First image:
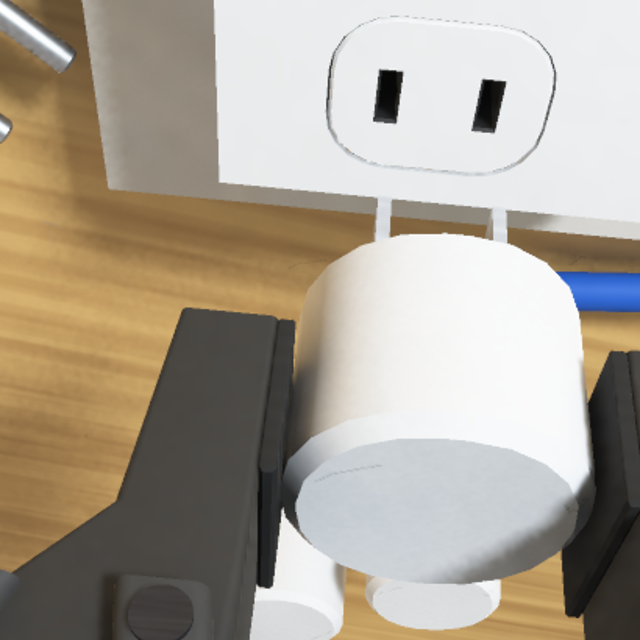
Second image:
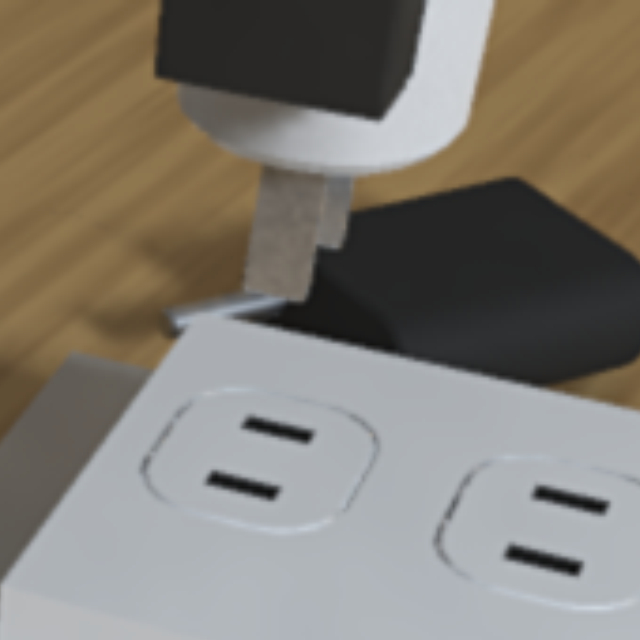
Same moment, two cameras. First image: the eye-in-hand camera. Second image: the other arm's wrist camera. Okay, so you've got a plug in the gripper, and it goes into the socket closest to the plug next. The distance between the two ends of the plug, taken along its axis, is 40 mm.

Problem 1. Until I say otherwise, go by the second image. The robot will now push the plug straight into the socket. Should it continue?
Yes. It's lined up and straight, so slide it straight in.
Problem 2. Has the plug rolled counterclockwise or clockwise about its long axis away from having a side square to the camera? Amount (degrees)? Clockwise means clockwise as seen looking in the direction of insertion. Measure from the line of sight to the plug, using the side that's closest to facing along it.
12° clockwise
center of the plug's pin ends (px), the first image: [437, 220]
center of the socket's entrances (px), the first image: [438, 102]
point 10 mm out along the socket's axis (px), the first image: [437, 153]
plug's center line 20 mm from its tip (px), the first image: [436, 354]
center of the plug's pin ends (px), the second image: [292, 267]
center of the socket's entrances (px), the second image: [260, 457]
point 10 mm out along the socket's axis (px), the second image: [275, 372]
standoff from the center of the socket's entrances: 22 mm
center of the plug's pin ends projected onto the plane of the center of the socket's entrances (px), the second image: [259, 458]
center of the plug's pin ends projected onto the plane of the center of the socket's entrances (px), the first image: [439, 102]
